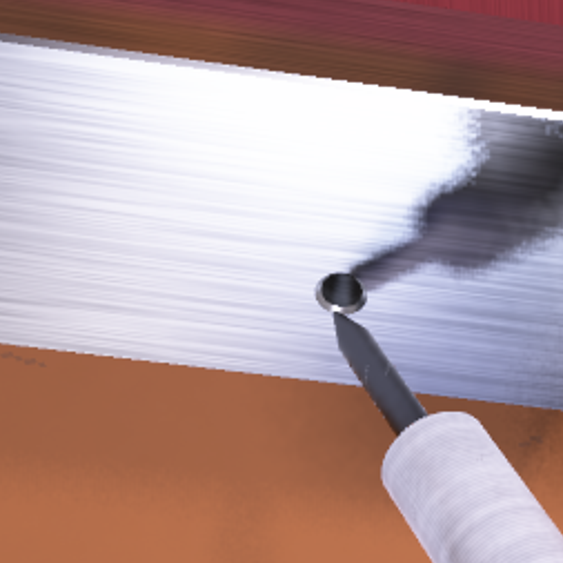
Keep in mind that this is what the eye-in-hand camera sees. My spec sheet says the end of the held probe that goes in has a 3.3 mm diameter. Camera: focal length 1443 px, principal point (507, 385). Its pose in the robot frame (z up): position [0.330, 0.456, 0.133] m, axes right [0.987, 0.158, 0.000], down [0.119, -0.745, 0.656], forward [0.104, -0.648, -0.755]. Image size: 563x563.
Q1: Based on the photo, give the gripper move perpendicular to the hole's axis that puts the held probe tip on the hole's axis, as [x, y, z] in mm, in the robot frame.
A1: [0.4, 0.5, 0.0]

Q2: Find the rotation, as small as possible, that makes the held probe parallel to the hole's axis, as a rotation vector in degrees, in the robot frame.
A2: [4, -27, 0]

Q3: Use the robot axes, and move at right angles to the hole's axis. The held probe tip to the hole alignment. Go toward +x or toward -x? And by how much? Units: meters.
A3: 0.000 m

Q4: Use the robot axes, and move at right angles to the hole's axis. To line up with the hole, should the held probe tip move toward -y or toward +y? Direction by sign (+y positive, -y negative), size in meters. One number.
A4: 0.000

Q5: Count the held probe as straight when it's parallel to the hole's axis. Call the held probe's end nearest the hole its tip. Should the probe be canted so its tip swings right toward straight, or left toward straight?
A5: Right

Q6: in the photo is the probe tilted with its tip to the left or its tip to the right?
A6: left

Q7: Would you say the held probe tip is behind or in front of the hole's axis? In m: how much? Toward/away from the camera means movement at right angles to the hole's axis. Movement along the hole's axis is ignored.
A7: 0.000 m

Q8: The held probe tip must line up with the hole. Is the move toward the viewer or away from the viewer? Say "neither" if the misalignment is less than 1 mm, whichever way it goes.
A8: neither

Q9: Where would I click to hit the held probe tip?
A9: (334, 312)

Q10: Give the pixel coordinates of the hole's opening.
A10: (341, 294)

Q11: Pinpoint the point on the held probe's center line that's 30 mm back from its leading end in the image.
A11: (477, 521)

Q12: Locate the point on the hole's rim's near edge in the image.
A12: (343, 277)

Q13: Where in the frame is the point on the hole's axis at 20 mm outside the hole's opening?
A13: (320, 439)

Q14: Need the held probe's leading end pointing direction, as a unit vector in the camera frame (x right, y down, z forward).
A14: [-0.46, -0.58, 0.67]

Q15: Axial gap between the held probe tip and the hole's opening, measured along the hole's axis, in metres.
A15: 0.002 m

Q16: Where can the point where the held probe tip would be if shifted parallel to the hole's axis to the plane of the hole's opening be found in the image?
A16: (336, 297)

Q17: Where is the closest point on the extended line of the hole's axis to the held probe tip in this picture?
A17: (339, 308)
